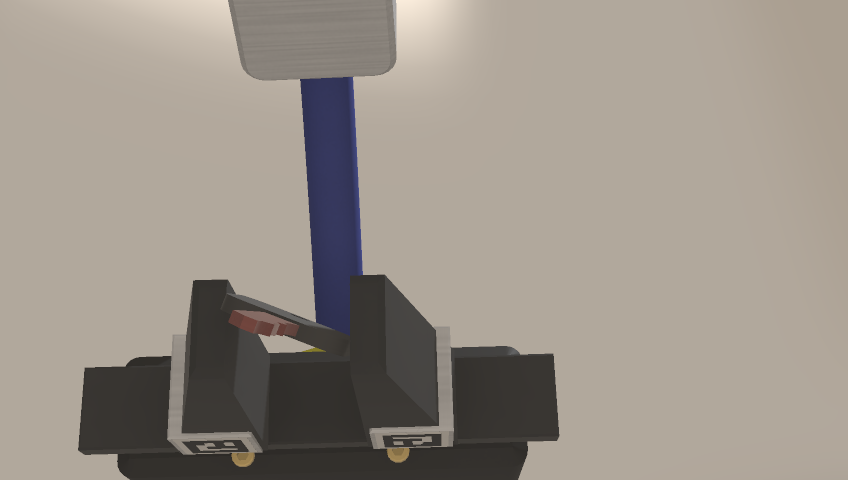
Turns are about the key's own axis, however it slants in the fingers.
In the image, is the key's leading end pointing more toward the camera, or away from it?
Toward

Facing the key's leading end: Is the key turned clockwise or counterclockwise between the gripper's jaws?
Clockwise
